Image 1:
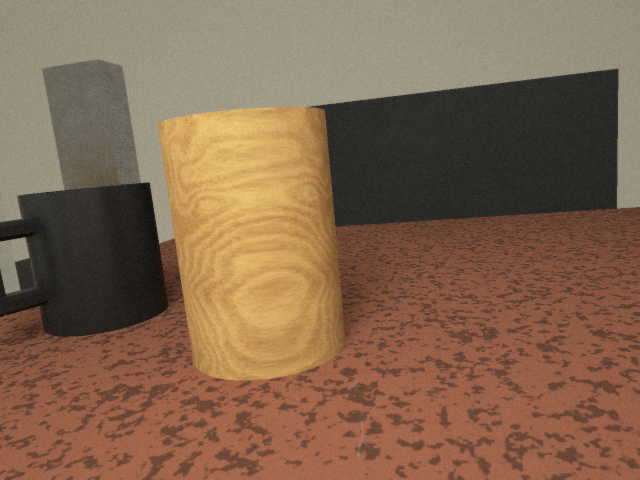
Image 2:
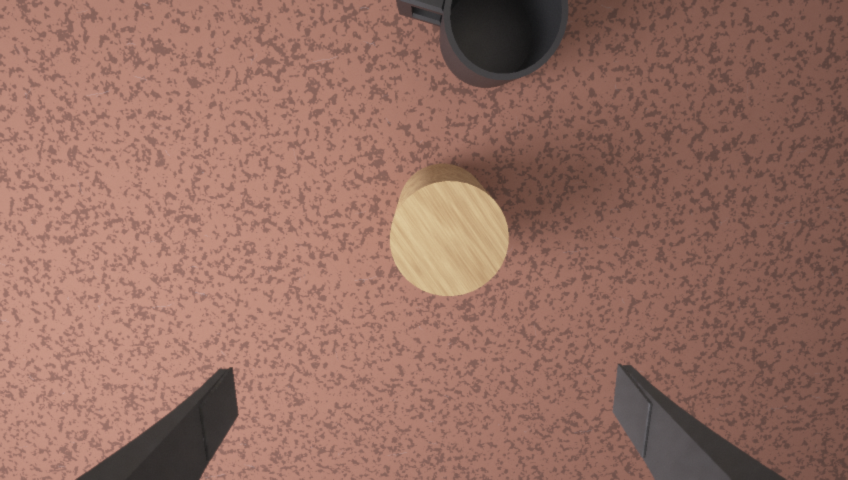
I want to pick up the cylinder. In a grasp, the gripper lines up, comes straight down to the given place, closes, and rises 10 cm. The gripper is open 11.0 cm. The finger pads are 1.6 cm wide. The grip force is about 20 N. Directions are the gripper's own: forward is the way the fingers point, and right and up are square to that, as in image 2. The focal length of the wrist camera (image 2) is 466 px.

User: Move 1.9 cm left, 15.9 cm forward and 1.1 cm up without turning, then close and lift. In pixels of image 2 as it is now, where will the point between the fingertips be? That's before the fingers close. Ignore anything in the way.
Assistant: (393, 227)

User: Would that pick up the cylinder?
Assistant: No.

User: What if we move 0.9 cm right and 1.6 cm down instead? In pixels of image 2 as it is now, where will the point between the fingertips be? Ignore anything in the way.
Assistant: (456, 437)
